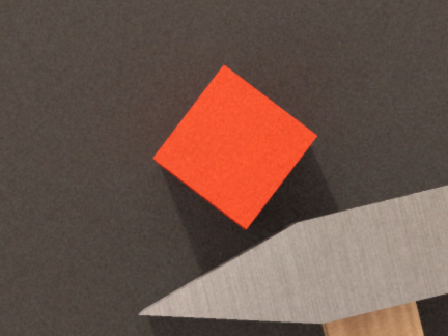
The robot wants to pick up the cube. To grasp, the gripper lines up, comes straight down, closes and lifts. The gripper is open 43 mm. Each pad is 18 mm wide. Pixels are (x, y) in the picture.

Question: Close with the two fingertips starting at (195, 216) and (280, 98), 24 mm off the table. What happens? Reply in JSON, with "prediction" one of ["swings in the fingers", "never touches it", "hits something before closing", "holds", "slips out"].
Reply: {"prediction": "holds"}
